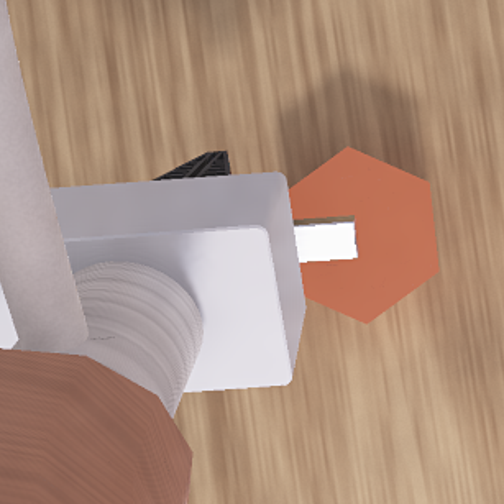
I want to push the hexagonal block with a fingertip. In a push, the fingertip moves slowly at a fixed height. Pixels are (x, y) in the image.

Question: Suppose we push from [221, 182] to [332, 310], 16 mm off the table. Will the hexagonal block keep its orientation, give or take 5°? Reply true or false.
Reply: false
